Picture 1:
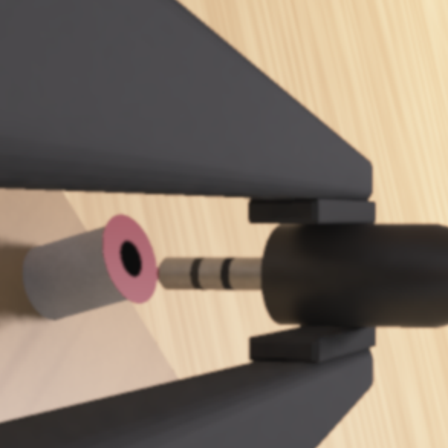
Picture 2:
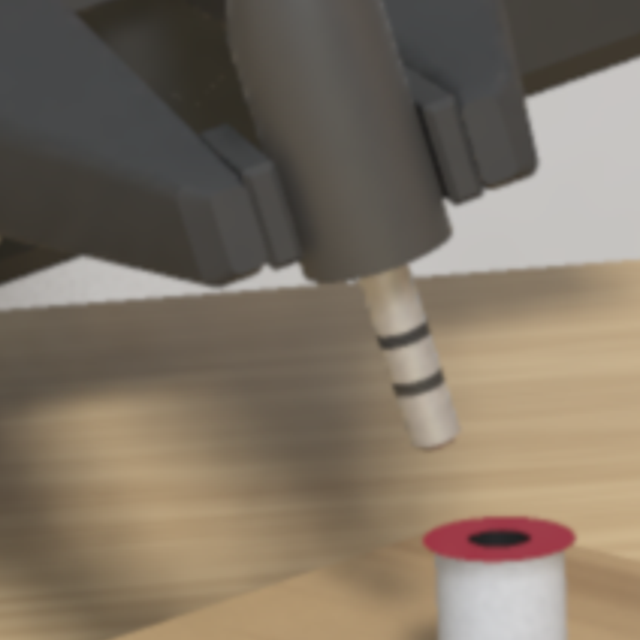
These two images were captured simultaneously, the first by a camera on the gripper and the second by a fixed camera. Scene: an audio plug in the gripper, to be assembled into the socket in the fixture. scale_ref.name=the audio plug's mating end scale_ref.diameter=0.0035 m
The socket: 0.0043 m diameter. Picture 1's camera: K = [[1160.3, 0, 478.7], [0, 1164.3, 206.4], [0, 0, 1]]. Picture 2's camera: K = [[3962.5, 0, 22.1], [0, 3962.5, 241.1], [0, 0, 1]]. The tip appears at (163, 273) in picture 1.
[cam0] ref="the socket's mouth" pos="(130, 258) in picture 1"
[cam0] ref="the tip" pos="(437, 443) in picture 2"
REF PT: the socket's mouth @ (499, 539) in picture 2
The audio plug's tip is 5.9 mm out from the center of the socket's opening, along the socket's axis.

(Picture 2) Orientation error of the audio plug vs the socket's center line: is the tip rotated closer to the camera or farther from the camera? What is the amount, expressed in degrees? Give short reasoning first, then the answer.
If it were straight, the audio plug would be seen about 74° from end-on
It's seen about 72° from end-on
Its rear end leans 74 - 72 = 2° closer to the camera, so its tip points farther from the camera
=> 2° farther

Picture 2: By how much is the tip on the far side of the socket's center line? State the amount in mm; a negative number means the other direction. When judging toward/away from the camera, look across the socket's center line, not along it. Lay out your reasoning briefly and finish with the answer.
Picture 2: tip at (437, 443), socket at (499, 539)
Picture 1: tip at (163, 273), socket at (130, 258)
Let g be the gap along the axis, d the offset away from picture 2's camera, and s the offset to the right in picture 2
s ≈ -3.9 mm
In picture 2 it looks 6.5 mm out along the axis: 0.95 g + 0.3 d = 6.5
In picture 1 it looks 2.7 mm out along the axis: 0.86 g - 0.48 d + 0.19 s = 2.7
Solving: g = 5.8 mm, d = 3.3 mm
=> 3.3

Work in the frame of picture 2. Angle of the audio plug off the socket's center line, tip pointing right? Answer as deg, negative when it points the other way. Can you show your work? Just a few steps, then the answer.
Tip at (437, 443)
30 mm back along its center line: (307, 28)
If it were straight, that would be at (421, 5)
The difference has a component of 114.4 px left
At about 15.24 px/mm, that's 114.4 / 15.24 = 7.5 mm
Its rear end leans asin(7.5 / 30) = 14° that way, so its tip points right
=> 14
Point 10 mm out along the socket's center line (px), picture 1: (209, 235)
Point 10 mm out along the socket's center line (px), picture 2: (494, 395)
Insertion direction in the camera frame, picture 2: [0.06, 0.97, 0.22]
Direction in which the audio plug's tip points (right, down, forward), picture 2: [0.31, 0.92, 0.23]
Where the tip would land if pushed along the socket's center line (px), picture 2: (440, 526)
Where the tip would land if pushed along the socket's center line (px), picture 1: (116, 286)

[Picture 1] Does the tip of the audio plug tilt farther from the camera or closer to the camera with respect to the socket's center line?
Farther

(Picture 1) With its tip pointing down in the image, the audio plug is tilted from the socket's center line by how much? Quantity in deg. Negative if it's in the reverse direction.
-15
